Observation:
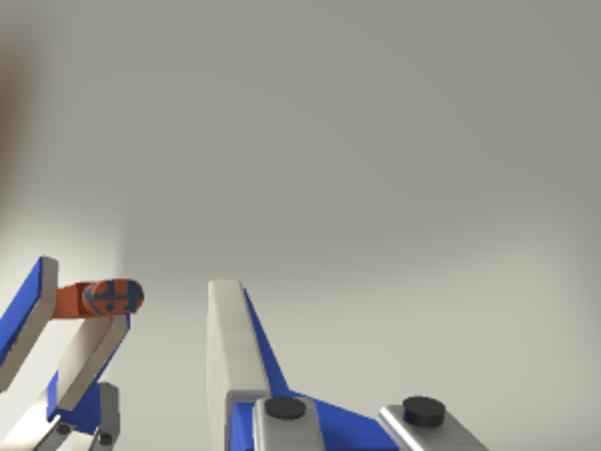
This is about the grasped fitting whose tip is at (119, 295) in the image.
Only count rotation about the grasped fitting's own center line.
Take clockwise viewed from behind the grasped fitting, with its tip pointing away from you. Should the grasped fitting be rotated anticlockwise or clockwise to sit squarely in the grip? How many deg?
20° anticlockwise
